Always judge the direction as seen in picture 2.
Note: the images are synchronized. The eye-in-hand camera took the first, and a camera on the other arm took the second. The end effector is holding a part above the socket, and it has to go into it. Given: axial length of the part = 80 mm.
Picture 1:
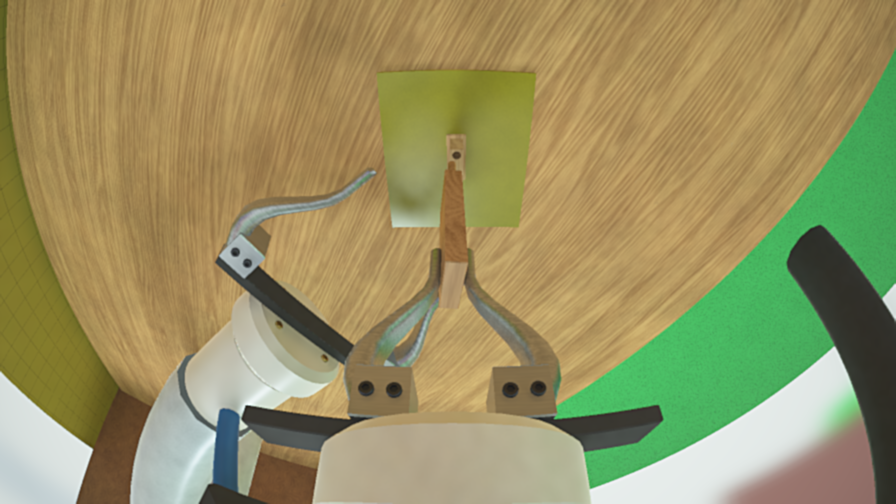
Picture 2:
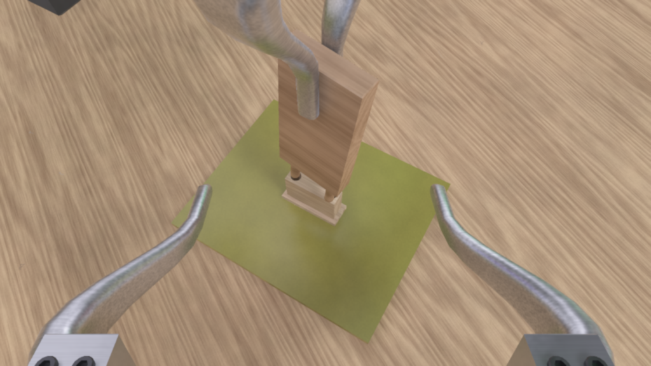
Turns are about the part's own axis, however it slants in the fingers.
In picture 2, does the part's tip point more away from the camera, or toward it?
away
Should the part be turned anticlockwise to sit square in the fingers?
yes
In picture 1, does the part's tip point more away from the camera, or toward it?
away
